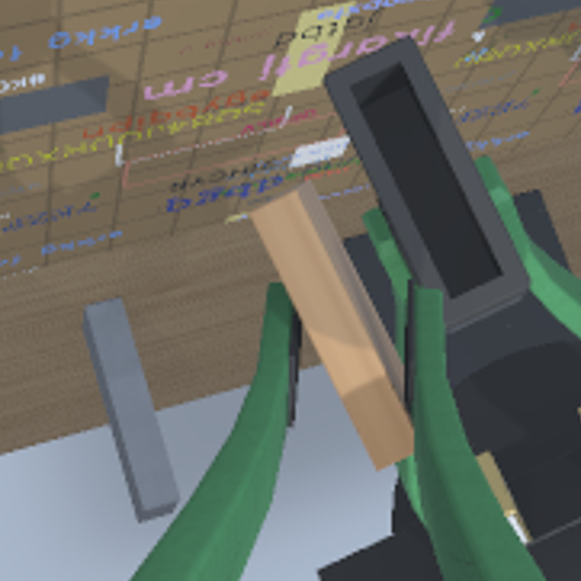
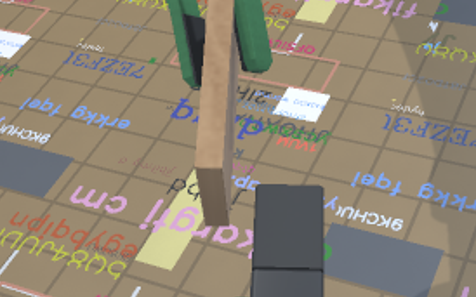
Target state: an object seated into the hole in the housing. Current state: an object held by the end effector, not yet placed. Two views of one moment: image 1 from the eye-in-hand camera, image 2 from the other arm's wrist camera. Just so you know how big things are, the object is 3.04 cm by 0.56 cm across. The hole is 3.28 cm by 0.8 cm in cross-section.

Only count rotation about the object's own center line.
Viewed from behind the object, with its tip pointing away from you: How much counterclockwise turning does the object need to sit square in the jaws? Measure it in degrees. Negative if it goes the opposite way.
-29

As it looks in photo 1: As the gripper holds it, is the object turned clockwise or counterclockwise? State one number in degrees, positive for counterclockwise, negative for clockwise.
29

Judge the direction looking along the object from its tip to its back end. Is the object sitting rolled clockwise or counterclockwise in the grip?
clockwise
